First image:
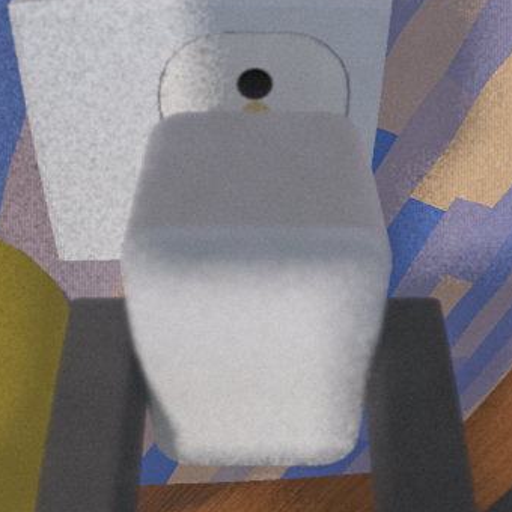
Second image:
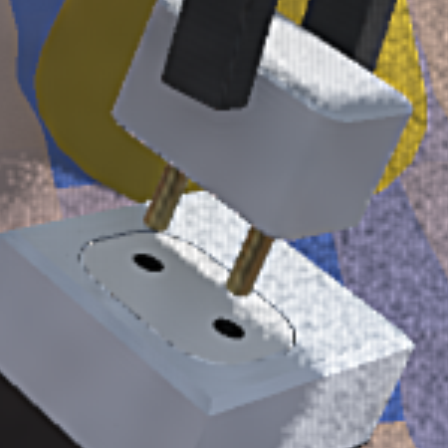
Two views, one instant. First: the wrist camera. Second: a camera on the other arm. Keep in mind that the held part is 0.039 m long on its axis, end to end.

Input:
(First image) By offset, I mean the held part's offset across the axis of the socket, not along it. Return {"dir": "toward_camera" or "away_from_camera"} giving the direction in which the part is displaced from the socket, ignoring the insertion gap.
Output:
{"dir": "away_from_camera"}

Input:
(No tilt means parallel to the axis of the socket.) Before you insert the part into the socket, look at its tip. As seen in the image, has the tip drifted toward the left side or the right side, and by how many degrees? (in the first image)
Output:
The right side, 2 degrees

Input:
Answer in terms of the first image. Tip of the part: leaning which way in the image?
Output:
Right
